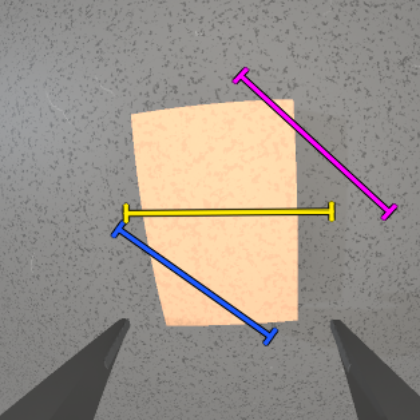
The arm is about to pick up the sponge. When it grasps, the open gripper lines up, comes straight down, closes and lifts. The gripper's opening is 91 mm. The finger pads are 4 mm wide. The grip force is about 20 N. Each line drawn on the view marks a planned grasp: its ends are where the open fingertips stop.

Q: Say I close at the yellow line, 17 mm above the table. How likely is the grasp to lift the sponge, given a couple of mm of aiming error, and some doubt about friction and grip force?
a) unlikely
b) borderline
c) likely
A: c
